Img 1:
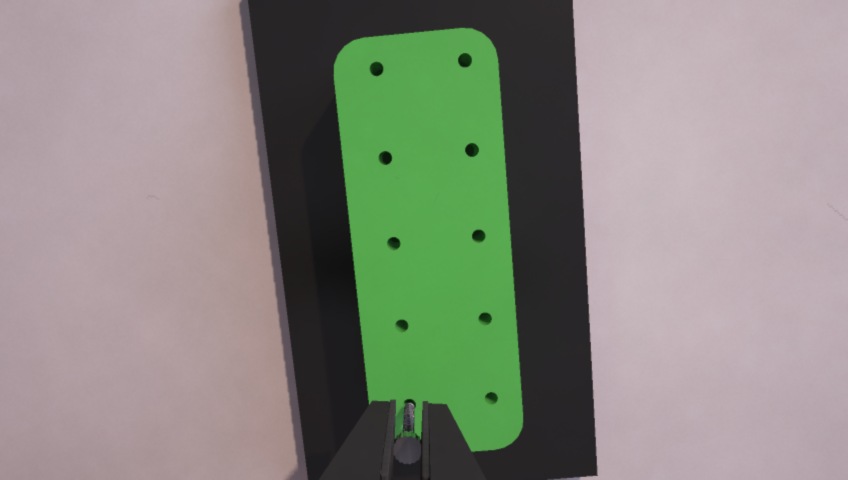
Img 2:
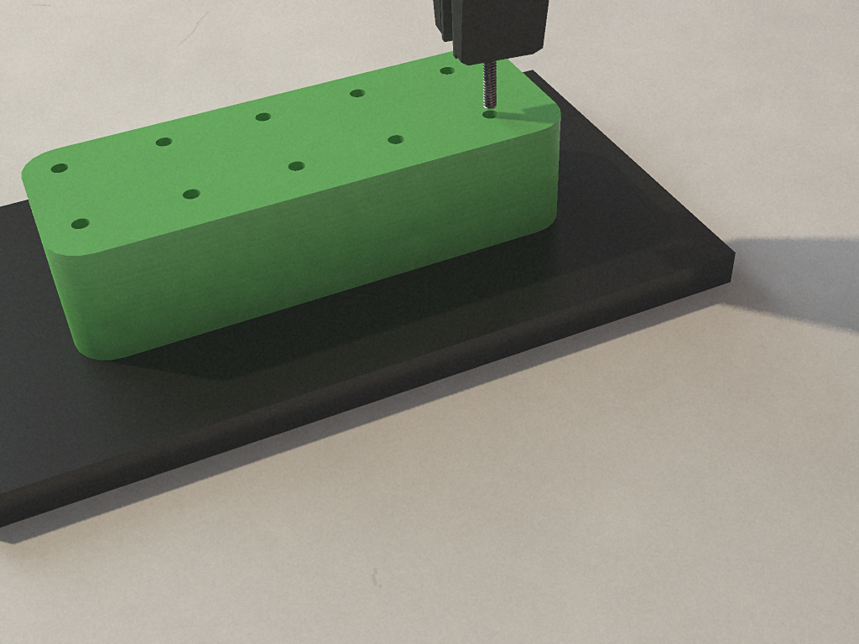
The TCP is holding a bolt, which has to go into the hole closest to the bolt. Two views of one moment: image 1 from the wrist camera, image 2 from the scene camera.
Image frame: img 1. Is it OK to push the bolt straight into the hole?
Yes. It's lined up and straight, so guide it straight in.

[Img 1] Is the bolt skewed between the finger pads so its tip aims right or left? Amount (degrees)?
left, 0.5°
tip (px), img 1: [409, 407]
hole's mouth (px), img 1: [409, 404]
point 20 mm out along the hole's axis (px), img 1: [407, 440]
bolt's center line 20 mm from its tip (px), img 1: [407, 444]
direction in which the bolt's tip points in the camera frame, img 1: [0.01, -0.13, 0.99]
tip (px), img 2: [490, 106]
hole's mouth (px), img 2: [490, 114]
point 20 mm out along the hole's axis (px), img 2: [490, 31]
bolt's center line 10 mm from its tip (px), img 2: [489, 65]
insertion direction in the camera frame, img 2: [0.04, 0.76, 0.65]
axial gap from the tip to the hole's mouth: 2.0 mm
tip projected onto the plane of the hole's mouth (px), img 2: [490, 114]
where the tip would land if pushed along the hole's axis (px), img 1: [409, 404]

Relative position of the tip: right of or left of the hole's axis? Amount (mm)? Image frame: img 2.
left, 0.1 mm
